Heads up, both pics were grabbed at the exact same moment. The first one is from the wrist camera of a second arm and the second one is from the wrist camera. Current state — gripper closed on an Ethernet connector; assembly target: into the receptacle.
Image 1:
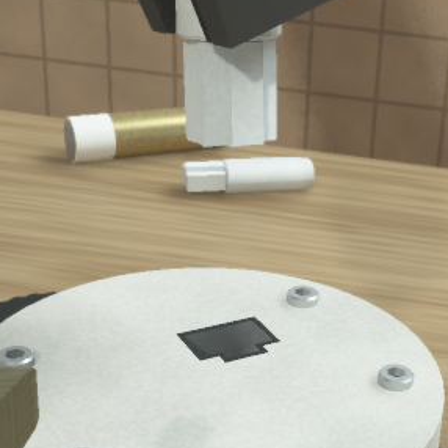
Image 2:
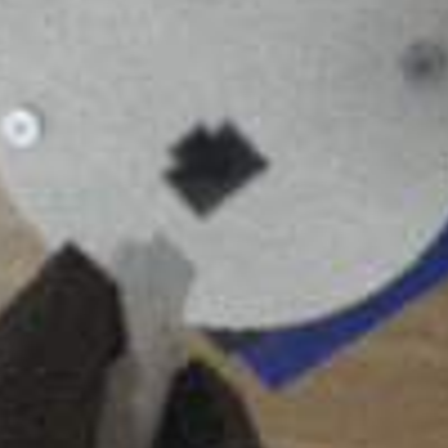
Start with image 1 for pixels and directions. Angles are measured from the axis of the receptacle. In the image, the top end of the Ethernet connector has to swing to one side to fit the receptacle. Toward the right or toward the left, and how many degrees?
Toward the right, 2°
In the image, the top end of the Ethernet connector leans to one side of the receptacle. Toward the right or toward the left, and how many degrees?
Toward the left, 2°
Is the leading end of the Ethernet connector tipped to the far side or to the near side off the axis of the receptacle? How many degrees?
near side, 9°
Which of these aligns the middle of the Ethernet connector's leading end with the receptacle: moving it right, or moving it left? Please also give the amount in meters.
right, 0.0001 m
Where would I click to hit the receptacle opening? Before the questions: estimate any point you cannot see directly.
(228, 337)
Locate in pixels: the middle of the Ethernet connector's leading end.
(231, 140)
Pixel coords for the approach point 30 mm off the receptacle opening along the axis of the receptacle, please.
(231, 164)
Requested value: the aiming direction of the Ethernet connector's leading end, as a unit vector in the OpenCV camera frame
[-0.03, 0.95, 0.31]
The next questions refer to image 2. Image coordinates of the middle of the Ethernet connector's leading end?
(147, 273)
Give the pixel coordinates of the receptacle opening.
(214, 170)
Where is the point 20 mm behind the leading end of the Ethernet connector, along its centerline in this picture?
(111, 371)
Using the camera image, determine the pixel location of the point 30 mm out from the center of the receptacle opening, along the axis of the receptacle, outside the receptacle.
(155, 260)
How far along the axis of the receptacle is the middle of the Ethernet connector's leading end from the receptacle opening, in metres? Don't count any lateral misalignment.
0.0338 m
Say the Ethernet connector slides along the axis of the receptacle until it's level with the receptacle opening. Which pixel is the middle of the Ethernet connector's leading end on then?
(215, 170)
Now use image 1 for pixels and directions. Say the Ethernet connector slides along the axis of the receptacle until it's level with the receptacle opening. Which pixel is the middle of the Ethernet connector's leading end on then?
(227, 338)
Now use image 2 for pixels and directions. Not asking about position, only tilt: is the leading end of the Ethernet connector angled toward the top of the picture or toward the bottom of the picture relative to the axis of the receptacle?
up
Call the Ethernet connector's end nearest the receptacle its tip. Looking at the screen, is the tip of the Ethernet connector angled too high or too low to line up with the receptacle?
Too high
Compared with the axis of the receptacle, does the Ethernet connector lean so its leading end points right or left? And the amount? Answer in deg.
left, 5°
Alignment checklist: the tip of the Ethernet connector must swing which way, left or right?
right
